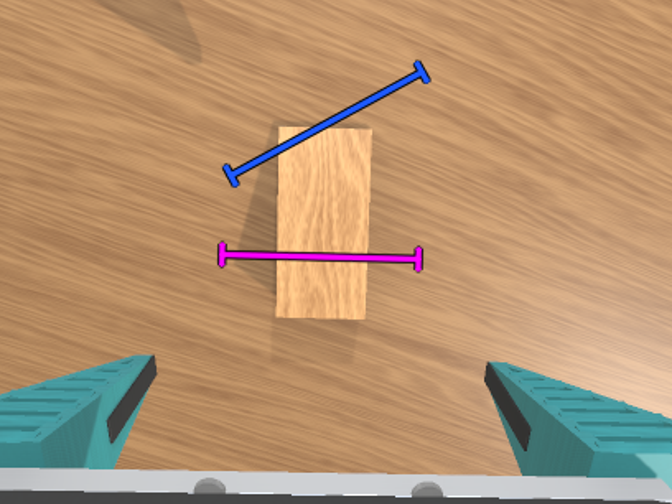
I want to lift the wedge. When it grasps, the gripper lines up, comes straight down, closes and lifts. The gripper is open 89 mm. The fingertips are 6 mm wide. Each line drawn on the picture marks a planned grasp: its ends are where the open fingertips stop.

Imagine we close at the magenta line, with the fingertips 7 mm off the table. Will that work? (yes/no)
yes
